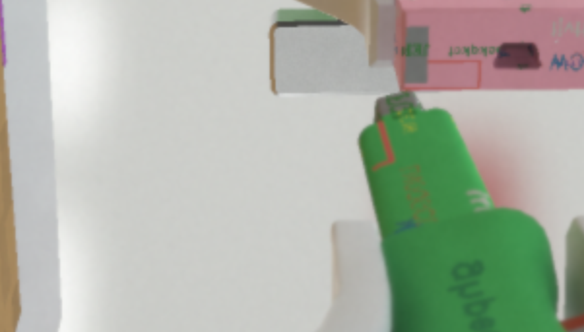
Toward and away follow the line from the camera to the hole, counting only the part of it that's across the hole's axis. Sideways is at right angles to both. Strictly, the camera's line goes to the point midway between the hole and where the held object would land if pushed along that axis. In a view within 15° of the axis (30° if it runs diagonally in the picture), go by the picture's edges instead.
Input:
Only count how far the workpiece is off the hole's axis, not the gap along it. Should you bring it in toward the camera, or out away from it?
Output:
Out away from it
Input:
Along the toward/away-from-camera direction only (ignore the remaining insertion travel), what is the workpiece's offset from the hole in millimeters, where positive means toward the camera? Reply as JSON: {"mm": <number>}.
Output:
{"mm": 9}
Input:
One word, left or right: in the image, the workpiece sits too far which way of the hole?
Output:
left
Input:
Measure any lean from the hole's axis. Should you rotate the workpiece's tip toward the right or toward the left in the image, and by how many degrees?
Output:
Toward the right, 3°
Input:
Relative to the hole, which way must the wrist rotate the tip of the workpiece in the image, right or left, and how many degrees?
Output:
Right, 3 degrees
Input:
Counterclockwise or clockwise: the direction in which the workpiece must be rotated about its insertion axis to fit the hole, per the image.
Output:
clockwise
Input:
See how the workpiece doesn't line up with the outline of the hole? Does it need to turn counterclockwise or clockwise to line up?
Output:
clockwise
